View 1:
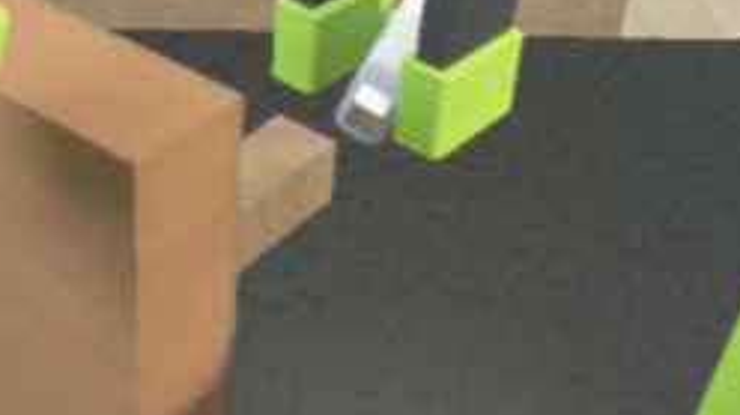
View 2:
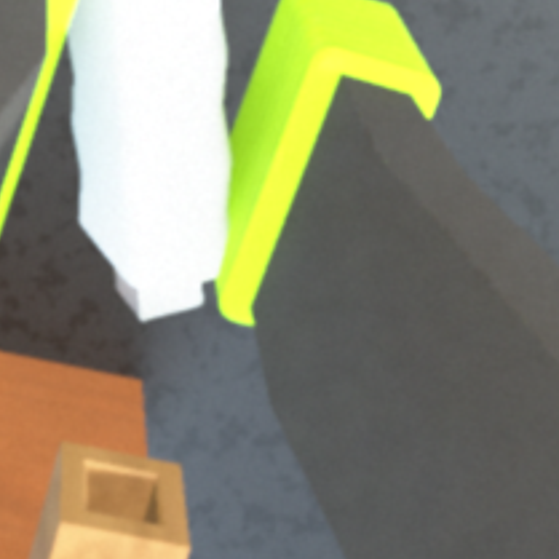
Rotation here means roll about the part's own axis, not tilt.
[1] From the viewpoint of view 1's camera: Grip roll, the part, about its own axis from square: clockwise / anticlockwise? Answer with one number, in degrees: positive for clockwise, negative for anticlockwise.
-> 19.8

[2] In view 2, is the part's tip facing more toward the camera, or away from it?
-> Away

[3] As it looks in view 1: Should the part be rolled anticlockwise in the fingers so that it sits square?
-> Yes

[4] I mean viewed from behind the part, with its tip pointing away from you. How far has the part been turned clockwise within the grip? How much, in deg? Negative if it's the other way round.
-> -19.8
